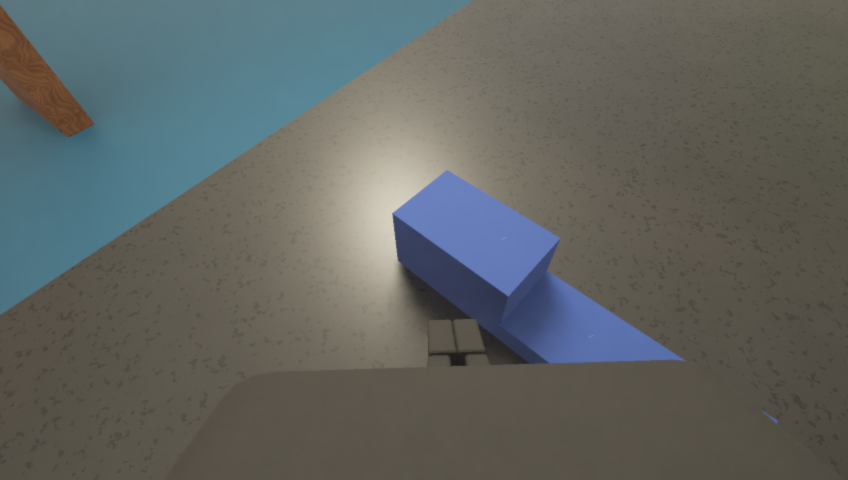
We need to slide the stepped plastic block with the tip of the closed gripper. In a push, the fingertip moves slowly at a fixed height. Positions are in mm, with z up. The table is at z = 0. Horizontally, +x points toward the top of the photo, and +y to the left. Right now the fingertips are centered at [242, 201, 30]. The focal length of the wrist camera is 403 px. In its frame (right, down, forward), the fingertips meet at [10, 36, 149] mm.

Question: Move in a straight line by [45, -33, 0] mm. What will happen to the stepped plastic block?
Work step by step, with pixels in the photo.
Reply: The push goes from [452, 337] to [524, 239].
In the photo, it goes mostly up.
The center of mass is at [517, 289]. Projected to the push's height, it's at [524, 270].
The push's line passes left of the center of mass.
Pushing up, left of the center of mass, turns it clockwise.
Answer: It slides, and turns clockwise by about 20° (seen from above).

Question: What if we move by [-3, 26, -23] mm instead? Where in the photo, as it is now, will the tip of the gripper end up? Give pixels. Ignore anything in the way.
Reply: [386, 366]

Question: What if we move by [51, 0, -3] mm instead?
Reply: [447, 234]

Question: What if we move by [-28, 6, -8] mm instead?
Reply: [436, 424]

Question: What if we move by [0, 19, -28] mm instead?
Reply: [404, 365]

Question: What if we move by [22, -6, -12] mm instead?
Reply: [463, 300]

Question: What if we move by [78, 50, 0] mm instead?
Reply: [344, 188]
